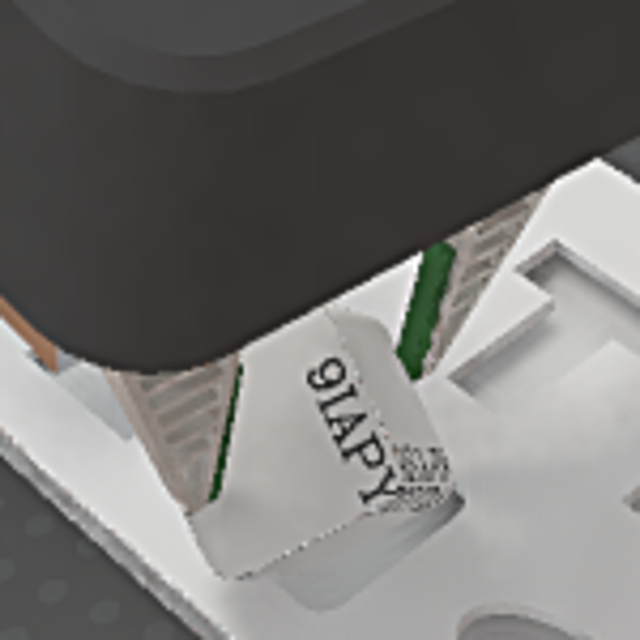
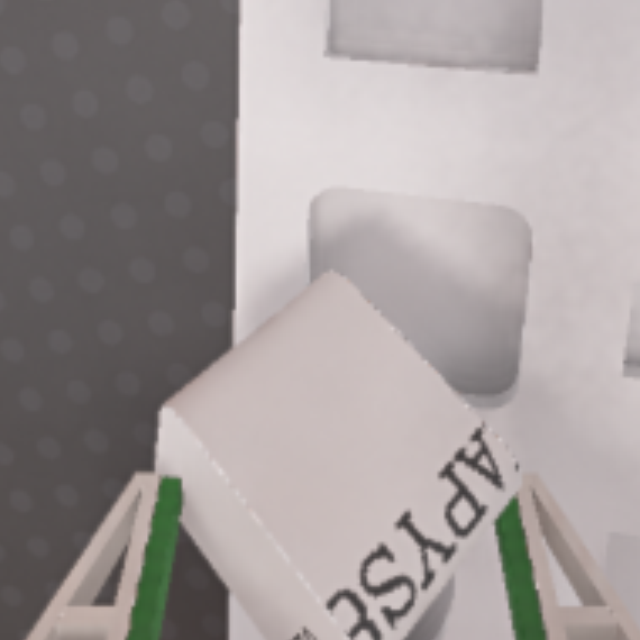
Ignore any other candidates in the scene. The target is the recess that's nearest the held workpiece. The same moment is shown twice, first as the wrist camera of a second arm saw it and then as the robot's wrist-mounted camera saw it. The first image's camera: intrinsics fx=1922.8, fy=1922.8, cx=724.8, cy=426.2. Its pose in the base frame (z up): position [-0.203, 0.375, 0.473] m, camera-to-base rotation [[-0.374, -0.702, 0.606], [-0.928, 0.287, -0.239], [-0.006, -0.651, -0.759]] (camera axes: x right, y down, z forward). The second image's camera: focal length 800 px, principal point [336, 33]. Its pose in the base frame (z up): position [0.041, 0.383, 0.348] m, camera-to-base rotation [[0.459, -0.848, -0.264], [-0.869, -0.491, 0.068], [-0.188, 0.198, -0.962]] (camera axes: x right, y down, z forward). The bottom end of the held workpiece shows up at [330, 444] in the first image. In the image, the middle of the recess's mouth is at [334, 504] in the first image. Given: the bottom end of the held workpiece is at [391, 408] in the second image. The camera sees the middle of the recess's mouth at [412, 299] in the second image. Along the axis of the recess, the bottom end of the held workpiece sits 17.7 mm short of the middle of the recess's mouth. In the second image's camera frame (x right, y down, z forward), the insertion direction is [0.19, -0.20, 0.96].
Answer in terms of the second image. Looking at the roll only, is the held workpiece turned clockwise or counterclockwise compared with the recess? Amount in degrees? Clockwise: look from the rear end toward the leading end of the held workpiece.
Clockwise, 24°

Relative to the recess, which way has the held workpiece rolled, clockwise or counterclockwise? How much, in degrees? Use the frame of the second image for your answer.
Clockwise, 24°

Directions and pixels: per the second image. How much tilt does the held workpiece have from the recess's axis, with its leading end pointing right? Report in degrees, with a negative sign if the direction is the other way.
31

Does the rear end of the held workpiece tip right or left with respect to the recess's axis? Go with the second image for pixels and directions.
Left
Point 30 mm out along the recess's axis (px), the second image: [384, 452]

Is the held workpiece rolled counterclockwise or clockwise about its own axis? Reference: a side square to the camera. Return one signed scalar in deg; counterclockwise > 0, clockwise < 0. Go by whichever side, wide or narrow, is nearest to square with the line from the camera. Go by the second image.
4
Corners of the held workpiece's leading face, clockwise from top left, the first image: [200, 398], [376, 305], [463, 491], [284, 582]
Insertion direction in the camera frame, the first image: [0.01, 0.65, 0.76]
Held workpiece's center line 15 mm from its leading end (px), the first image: [290, 441]

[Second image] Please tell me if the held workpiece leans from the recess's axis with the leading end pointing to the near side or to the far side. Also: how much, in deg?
Near side, 25°

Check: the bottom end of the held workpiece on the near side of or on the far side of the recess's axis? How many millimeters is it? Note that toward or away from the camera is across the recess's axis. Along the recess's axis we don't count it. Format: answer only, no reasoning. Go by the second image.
Far side, 4.2 mm
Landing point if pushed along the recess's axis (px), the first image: [349, 520]
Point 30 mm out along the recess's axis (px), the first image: [299, 369]
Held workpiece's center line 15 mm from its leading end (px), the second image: [298, 503]
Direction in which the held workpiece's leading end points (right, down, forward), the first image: [0.16, 0.04, 0.99]

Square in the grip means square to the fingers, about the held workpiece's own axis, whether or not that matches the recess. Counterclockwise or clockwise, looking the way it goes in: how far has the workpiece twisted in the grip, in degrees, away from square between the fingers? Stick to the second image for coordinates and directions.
clockwise, 16 degrees

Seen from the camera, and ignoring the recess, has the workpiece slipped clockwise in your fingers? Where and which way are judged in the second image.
Yes
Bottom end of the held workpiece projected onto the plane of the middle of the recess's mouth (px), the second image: [407, 325]
